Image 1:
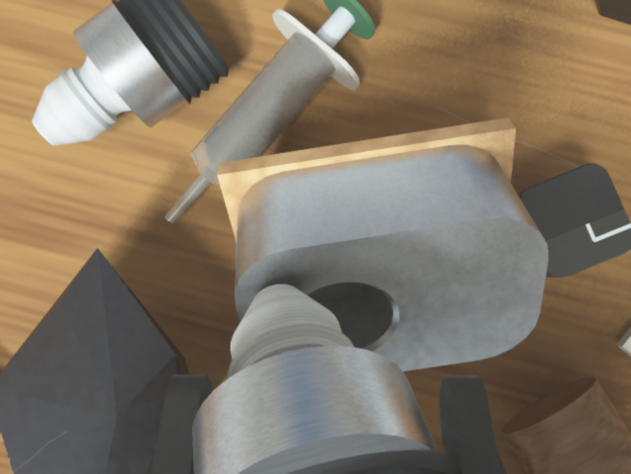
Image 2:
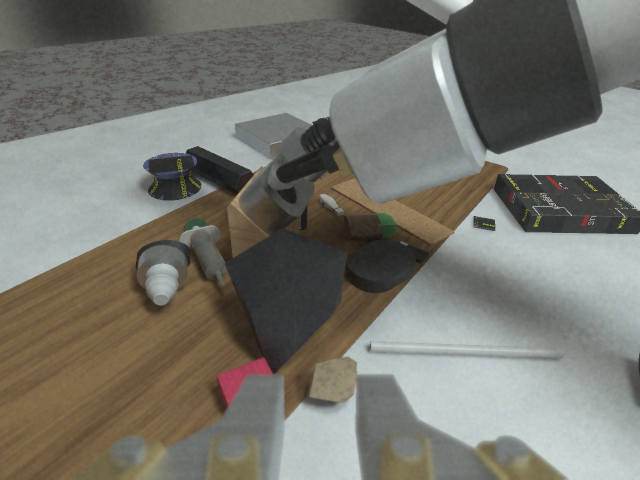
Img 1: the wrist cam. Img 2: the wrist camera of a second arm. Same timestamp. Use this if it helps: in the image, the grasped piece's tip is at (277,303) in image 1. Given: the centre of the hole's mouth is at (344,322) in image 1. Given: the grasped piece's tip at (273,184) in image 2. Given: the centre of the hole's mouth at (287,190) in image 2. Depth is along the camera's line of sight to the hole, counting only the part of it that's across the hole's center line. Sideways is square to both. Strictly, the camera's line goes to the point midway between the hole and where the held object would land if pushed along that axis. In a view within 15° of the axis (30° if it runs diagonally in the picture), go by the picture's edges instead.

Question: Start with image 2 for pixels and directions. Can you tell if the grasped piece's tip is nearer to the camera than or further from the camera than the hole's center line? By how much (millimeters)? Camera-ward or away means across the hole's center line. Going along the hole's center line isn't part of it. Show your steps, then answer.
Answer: Image 2: tip at (273,184), hole at (287,190)
Image 1: tip at (277,303), hole at (344,322)
Let g be the gap along the axis, d the offset away from image 2's camera, and s the offset downward in image 2
s ≈ -9.3 mm
In image 2 it looks -4.4 mm out along the axis: 0.85 g + 0.53 d + 0.01 s = -4.4
In image 1 it looks -11.3 mm across the axis (right is positive): 0.99 d - 0.14 s = -11.3
Solving: g = 2.9 mm, d = -12.7 mm
Final answer: nearer, 12.7 mm
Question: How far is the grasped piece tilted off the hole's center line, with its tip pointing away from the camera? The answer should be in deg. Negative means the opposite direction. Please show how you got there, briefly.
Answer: Tip at (273,184)
50 mm back along its center line: (327,136)
If it were straight, that would be at (324,138)
The difference has a component of 4.3 px further from the camera
At about 0.65 px/mm, that's 4.3 / 0.65 = 6.6 mm
Its tail end leans asin(6.6 / 50) = 8° that way, so its tip points nearer to the camera
Final answer: -8
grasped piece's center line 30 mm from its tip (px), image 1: (311,451)
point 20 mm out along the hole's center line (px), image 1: (357,410)
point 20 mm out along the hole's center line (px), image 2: (305,174)
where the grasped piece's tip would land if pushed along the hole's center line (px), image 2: (270,187)
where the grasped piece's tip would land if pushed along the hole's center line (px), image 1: (277,292)
